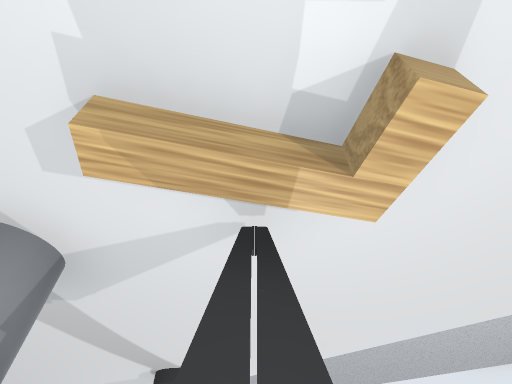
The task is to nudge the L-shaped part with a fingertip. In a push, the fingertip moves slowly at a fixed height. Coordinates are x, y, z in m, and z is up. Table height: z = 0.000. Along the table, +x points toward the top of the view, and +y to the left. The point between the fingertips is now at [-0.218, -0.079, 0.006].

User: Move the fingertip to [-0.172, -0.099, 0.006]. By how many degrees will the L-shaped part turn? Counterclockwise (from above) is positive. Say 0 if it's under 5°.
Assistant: 14
